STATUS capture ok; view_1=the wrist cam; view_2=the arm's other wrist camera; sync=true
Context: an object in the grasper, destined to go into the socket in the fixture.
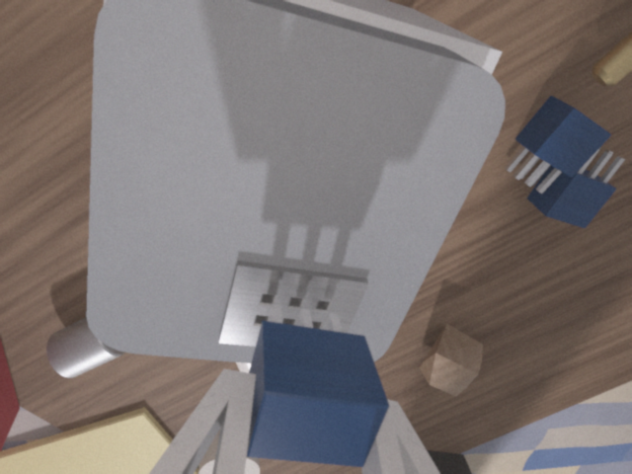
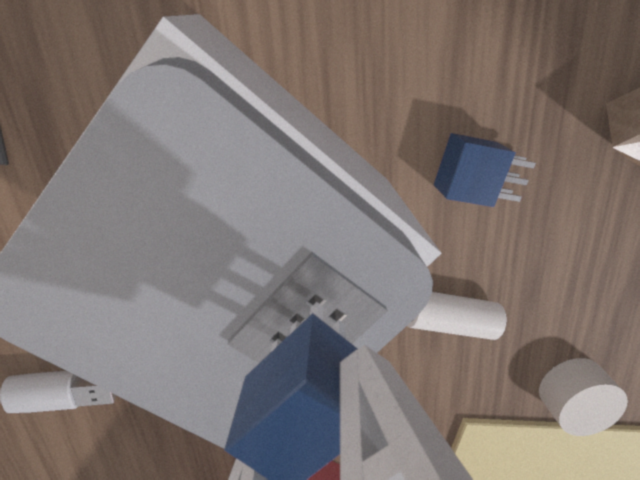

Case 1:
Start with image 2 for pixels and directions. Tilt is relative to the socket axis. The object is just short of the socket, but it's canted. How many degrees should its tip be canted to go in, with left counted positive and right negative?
+8°
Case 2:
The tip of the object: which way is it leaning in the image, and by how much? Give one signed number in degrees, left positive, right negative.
-8°
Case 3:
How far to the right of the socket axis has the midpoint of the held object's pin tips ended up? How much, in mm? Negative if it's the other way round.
0.0
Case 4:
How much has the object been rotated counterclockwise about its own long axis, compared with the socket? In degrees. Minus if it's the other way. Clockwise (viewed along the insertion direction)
0
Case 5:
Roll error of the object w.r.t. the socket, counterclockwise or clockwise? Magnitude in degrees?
0°
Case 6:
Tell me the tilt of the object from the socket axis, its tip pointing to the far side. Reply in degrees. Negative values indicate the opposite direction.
4
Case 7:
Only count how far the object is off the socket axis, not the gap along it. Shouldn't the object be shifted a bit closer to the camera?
No
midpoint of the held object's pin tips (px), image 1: [300, 324]
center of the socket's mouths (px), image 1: [292, 313]
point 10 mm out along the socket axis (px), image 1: [298, 356]
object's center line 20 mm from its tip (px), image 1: [314, 413]
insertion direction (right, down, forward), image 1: [-0.13, -0.55, 0.82]
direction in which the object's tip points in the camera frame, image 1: [-0.11, -0.41, 0.90]
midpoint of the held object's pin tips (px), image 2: [308, 334]
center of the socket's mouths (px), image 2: [307, 327]
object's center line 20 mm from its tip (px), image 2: [298, 422]
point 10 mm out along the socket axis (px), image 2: [313, 365]
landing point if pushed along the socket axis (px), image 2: [306, 321]
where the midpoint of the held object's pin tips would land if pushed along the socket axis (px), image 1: [298, 310]
